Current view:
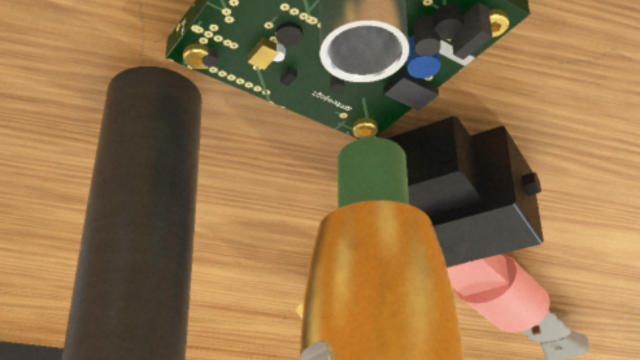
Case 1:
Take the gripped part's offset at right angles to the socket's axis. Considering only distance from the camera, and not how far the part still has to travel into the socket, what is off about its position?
It is too close to the camera

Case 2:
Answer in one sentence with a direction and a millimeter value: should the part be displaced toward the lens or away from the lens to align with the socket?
It should be displaced 0.6 mm away from the lens.
